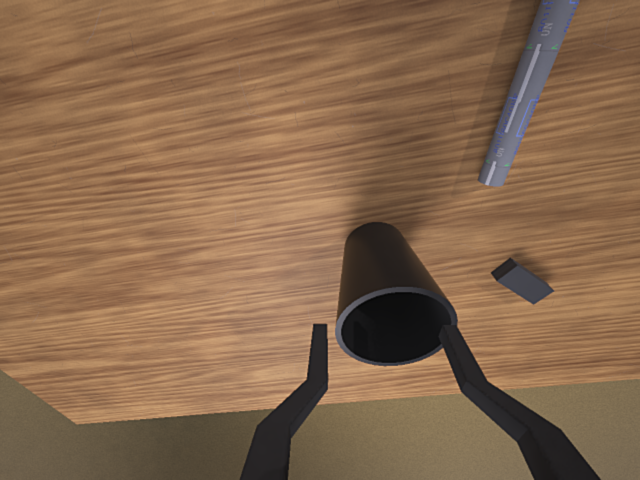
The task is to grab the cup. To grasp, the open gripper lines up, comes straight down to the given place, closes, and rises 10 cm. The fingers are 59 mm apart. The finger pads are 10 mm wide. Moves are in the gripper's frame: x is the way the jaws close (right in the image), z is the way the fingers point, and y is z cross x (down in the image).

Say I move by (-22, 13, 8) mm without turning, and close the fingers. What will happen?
The fingers miss it, and close on air.

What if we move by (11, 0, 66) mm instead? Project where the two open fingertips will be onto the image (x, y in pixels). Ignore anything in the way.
(342, 254) and (424, 255)

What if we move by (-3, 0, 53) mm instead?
(322, 266) and (409, 267)
